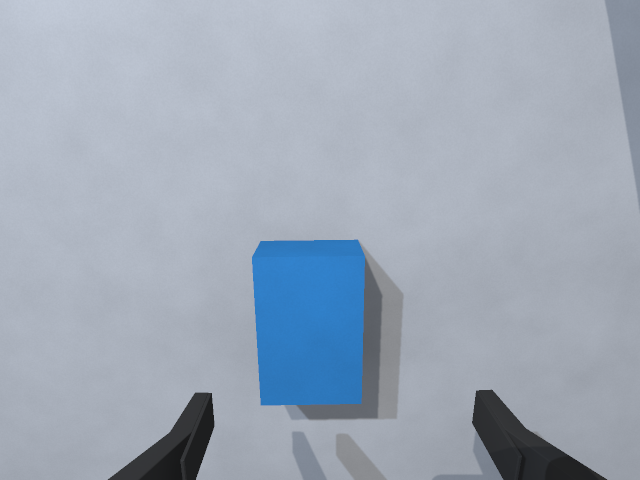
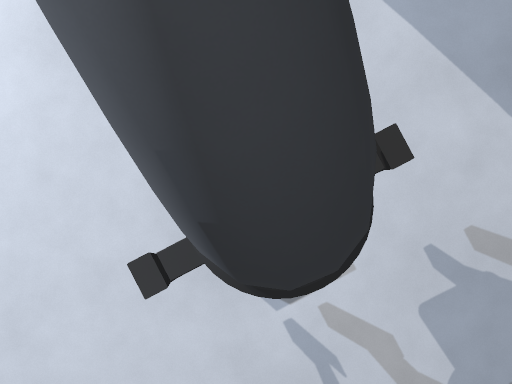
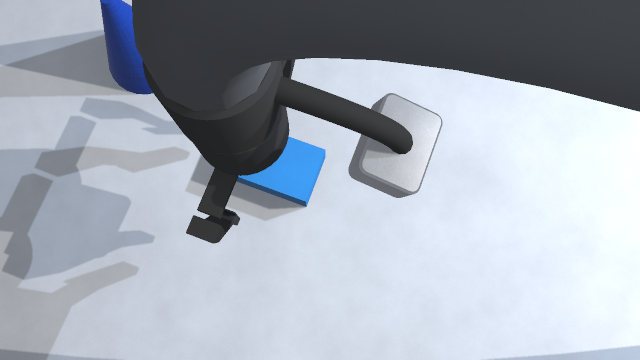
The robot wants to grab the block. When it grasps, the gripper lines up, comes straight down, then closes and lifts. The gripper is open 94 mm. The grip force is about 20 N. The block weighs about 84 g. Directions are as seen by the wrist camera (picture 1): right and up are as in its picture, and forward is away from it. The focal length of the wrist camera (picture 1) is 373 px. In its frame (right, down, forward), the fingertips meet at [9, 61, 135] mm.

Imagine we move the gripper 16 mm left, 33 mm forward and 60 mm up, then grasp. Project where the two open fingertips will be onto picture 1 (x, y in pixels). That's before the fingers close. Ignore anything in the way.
[198, 240] and [407, 239]

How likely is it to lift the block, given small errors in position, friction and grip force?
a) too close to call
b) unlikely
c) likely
a

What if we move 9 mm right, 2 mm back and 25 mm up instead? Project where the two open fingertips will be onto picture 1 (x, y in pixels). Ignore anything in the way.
[237, 340] and [501, 338]

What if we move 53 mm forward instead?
[243, 361] and [430, 359]

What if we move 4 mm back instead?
[210, 414] and [478, 411]

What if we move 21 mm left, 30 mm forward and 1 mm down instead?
[184, 379] and [397, 378]

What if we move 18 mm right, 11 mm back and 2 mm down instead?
[257, 430] and [540, 427]

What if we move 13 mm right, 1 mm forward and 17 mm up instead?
[250, 359] and [507, 357]
